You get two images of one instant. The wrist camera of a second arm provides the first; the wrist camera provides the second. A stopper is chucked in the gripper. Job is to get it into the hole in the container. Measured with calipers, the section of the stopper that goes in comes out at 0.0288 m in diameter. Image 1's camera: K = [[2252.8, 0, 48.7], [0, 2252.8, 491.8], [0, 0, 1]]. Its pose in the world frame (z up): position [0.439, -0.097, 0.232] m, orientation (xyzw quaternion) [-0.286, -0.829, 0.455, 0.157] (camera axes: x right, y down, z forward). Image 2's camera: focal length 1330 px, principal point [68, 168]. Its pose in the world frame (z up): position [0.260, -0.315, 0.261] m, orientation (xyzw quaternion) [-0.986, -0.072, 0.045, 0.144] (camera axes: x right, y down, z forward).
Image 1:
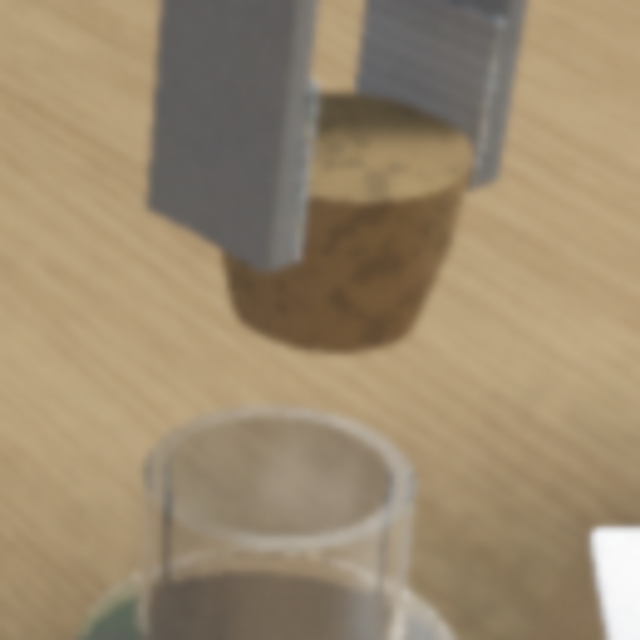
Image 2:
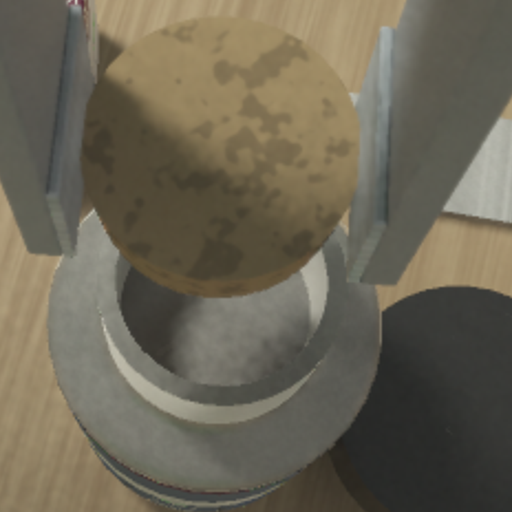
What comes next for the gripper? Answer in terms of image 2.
Swing the stopper's back end 2° toward the bottom of the picture, pivoting on its bottom. Move the stopper 1.7 mm to the right and 3.9 mm toward the bottom of the picture. Then slide it straight in.
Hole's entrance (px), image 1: [279, 474]
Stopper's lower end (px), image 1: [323, 306]
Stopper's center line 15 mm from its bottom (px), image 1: [337, 196]
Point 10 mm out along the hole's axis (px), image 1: [283, 408]
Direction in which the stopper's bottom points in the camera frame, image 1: [-0.04, 0.83, 0.55]
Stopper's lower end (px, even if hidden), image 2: [214, 206]
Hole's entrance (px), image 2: [220, 279]
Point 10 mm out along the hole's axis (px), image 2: [224, 264]
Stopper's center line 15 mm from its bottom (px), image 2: [217, 165]
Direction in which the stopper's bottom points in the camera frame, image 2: [0.08, 0.33, 0.94]
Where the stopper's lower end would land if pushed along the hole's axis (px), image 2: [207, 253]
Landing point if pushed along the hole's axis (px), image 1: [311, 480]

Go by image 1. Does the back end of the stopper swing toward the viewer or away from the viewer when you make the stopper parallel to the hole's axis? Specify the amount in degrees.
Away, 1°
